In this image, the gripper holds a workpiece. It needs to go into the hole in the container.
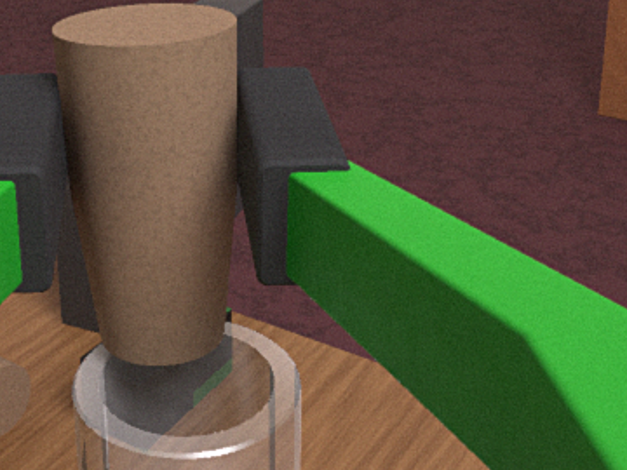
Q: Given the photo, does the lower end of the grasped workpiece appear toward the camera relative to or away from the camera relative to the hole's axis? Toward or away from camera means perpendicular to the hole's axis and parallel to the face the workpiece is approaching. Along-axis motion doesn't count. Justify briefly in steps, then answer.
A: Tip at (162, 332), hole at (186, 378)
Gap along the axis ≈ 2.1 mm
Pushed straight in, it lands at (163, 346)
Its miss has a component of 33.6 px away from the camera
Scale that way ≈ 4.59 px/mm
Offset = 33.6 / 4.59 = 7.3 mm
Answer: away
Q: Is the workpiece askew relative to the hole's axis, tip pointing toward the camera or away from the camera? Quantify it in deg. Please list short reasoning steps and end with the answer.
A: If it were straight, the workpiece would be seen about 57° from end-on
It's seen about 61° from end-on
Its upper end leans 61 - 57 = 4° away from the camera, so its tip points toward the camera
Answer: toward, 4°
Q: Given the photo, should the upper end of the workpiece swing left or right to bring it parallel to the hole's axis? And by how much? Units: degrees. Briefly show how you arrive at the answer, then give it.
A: Tip at (162, 332)
30 mm back along its center line: (149, 114)
If it were straight, that would be at (153, 119)
The difference has a component of 4.1 px left
At about 8.12 px/mm, that's 4.1 / 8.12 = 0.5 mm
Its upper end leans asin(0.5 / 30) = 1° that way, so its tip points right
Answer: right, 1°
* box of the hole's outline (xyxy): [98, 329, 274, 436]
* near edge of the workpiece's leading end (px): (163, 365)
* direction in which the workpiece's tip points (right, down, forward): [0.05, 0.97, 0.25]
